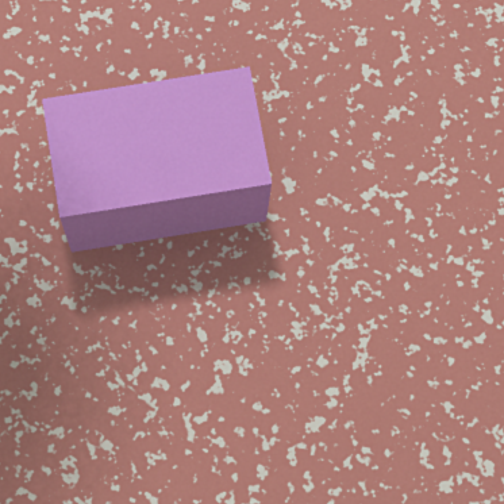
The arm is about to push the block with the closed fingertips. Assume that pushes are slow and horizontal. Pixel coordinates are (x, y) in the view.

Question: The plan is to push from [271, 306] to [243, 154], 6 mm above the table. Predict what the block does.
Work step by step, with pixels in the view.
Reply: In the view, it goes mostly up.
The center of mass is at [158, 162]. Projected to the push's height, it's at [159, 175].
The push's line passes right of the center of mass.
Pushing up, right of the center of mass, turns it counterclockwise.
Answer: It slides, and turns counterclockwise by about 40° (seen from above).
